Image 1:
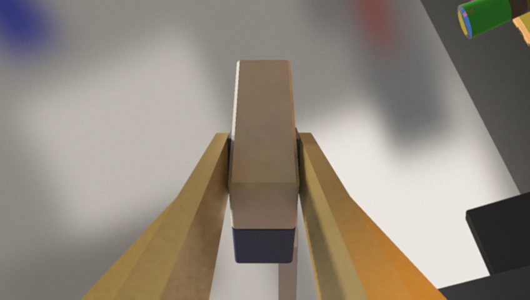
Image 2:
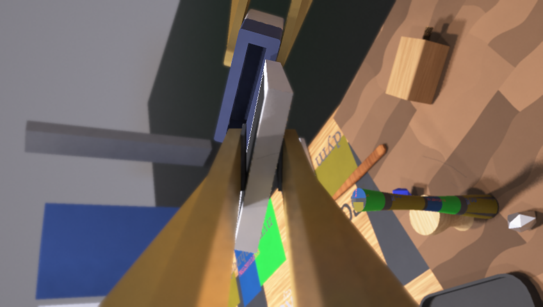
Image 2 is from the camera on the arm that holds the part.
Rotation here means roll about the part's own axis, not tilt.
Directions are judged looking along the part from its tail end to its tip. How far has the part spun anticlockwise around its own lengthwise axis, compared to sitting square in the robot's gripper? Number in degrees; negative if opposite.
-11
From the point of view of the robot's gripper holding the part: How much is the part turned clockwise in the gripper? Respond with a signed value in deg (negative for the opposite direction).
11
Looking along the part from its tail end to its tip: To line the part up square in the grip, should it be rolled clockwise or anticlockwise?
Anticlockwise
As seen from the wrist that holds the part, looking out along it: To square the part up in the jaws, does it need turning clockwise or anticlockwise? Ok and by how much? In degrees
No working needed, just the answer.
Anticlockwise, 11°
